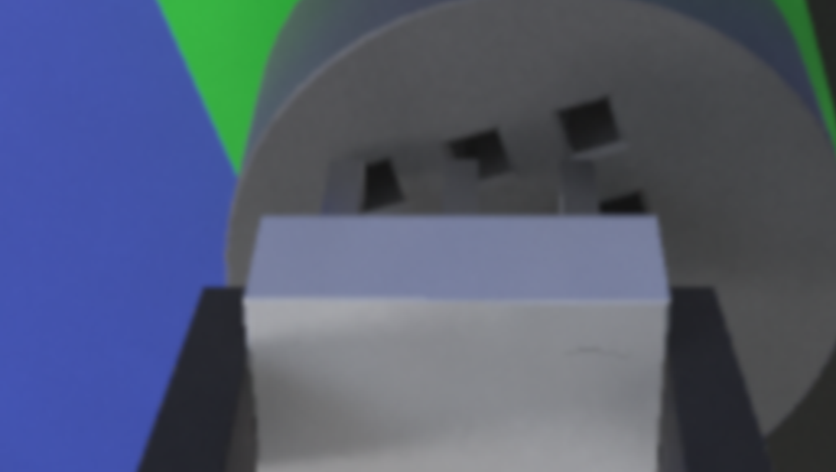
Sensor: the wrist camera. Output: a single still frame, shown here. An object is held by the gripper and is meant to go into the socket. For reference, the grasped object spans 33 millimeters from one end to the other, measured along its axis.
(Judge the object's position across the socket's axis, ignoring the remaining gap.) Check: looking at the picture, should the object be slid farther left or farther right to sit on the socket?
Farther right
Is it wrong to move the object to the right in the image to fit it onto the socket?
No
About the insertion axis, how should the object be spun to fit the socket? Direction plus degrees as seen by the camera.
CCW 18.0°
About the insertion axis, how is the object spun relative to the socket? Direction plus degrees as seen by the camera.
CW 18.0°
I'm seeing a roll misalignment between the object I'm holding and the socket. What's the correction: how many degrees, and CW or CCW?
18.0° CCW
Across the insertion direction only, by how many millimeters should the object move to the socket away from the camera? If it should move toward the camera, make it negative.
-1 mm
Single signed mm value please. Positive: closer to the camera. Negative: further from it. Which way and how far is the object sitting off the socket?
-1
